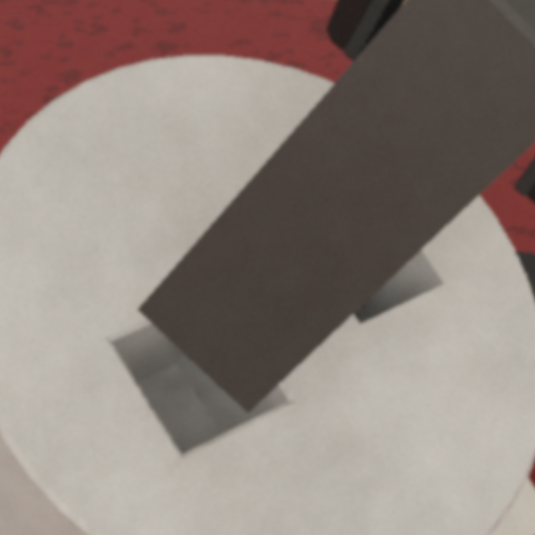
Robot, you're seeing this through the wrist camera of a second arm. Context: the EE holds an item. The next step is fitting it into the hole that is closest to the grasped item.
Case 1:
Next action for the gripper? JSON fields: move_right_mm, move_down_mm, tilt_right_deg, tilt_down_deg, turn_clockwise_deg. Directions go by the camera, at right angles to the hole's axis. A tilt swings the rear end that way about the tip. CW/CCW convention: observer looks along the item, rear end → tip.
{"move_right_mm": 3.6, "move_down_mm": -4.7, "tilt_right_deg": -15, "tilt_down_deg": 11, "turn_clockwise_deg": 21}
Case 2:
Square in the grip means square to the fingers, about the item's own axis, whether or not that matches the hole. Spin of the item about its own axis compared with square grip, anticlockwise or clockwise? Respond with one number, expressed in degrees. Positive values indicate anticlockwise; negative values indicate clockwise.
+6
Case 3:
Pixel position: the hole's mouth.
[202, 369]
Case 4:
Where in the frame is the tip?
[223, 328]
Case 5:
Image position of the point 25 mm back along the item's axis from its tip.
[298, 249]
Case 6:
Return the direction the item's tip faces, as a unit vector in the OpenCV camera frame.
[-0.58, 0.47, 0.67]
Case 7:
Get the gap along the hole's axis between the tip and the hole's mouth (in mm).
27
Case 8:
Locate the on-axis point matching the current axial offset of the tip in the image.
[242, 309]
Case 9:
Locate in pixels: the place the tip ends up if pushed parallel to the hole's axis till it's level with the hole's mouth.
[184, 387]
